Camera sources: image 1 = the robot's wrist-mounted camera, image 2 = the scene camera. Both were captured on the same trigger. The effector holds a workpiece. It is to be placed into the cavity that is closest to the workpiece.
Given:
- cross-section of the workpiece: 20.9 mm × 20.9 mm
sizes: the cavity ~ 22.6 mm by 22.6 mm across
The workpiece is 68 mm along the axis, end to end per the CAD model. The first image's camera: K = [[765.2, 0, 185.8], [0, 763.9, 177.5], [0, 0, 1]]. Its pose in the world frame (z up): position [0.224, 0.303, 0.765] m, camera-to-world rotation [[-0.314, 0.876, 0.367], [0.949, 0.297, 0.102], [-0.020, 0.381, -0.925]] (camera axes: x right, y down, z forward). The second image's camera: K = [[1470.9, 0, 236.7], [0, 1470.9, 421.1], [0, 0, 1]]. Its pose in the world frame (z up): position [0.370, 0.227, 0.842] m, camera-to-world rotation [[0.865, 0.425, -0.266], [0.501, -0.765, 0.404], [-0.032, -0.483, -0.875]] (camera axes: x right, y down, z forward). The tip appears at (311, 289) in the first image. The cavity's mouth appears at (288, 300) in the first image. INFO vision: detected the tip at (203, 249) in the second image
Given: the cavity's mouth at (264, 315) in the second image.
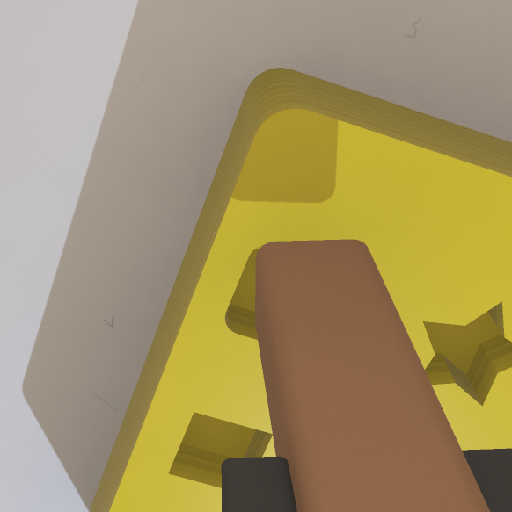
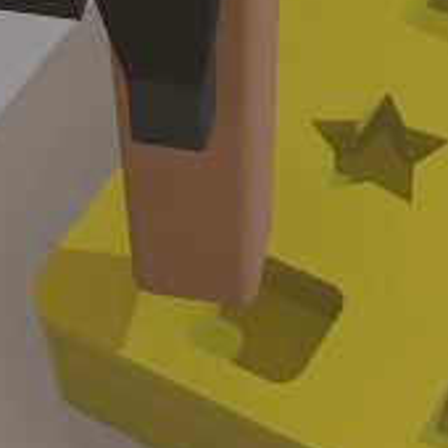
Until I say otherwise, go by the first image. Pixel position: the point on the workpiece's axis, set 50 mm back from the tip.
(373, 500)
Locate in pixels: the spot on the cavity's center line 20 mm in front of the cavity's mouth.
(299, 357)
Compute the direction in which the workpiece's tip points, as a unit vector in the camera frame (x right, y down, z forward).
[-0.01, -0.41, 0.91]
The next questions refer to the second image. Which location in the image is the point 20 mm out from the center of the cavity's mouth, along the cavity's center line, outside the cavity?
(263, 247)
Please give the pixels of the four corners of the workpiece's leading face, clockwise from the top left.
(155, 192), (275, 210), (254, 309), (129, 290)
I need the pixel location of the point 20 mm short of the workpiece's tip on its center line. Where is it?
(201, 172)
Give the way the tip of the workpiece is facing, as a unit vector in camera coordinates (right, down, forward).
[0.00, 0.50, 0.86]
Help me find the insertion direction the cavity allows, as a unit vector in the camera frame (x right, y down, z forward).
[0.03, 0.48, 0.88]
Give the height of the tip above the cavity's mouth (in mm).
13.5 mm
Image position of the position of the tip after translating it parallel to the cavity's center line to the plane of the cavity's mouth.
(207, 294)
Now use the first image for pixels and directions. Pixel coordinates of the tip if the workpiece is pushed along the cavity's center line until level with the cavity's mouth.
(302, 254)
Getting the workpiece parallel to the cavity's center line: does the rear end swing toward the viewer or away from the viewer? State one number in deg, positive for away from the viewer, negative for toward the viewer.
-2
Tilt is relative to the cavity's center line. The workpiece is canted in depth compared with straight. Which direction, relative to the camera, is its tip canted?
Toward the camera
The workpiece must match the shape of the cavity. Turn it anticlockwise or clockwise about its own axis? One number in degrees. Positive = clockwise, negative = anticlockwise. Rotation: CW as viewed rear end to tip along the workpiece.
+20
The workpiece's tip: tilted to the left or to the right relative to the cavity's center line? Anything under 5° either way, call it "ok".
ok
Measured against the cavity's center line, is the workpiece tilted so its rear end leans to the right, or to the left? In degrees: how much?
Right, 1°
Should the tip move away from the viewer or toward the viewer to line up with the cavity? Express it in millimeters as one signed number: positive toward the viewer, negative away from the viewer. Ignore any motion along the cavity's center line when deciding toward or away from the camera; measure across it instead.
-9.9
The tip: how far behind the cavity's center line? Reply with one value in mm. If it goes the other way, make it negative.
-9.9
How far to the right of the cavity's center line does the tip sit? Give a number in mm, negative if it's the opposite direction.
+4.8
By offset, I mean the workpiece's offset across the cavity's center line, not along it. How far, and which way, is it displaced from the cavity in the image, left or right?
4.8 mm right
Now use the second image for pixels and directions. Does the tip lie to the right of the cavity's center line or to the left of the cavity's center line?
Left
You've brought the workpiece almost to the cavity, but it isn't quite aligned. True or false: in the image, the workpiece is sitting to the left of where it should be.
True
